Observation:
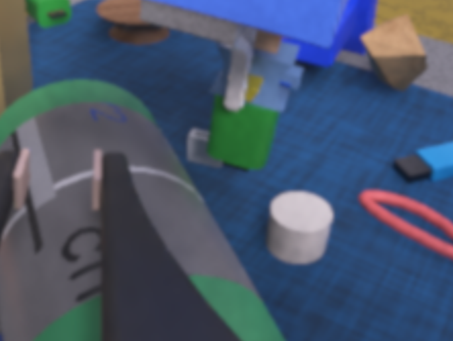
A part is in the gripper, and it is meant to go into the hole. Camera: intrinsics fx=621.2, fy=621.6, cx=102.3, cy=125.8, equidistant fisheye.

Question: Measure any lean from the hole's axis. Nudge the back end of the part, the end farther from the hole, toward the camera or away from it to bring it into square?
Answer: Away from it
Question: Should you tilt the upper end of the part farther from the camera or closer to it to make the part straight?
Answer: farther
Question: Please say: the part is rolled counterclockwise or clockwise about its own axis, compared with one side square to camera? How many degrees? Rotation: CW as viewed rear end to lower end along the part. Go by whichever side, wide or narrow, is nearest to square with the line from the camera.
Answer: Unclear from this view: somewhere between 34.0° clockwise and 0.0°. I'd look again from closer, or from another side.
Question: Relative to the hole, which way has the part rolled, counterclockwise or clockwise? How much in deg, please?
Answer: Unclear from this view: probably between 20.0° clockwise and 14.0° counterclockwise. I'd look again from closer, or from another side.
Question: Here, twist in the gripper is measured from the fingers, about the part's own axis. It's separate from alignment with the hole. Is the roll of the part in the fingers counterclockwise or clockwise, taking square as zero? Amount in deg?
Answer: Unclear from this view: probably between 2.0° clockwise and 32.0° counterclockwise. A closer look or another angle would help.
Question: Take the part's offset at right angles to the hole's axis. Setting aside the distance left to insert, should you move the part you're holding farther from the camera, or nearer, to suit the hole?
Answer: Farther
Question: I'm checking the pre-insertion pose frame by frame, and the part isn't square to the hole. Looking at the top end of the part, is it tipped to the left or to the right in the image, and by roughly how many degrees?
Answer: To the right, about 4.5°
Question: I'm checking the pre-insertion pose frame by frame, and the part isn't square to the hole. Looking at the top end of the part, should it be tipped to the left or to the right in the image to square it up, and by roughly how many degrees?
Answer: To the left, about 4.5°
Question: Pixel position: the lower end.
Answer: [235, 167]
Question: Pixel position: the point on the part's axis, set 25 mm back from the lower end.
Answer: [246, 110]
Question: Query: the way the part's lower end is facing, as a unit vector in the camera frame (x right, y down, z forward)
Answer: [-0.02, 0.80, 0.61]
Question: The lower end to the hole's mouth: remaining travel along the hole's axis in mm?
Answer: 3 mm
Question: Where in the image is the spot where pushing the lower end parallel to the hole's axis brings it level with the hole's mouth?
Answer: [234, 174]
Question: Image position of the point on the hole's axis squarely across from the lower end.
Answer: [207, 129]
